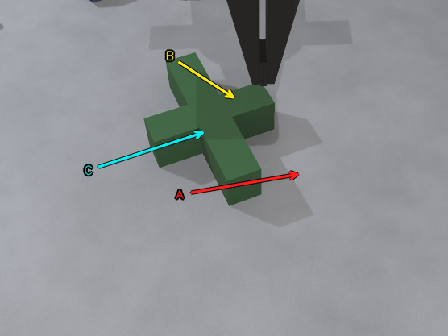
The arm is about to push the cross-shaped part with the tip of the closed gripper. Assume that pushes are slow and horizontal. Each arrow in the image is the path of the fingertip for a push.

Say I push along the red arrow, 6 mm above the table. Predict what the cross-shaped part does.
It slides, and turns counterclockwise by about 45° (seen from above).
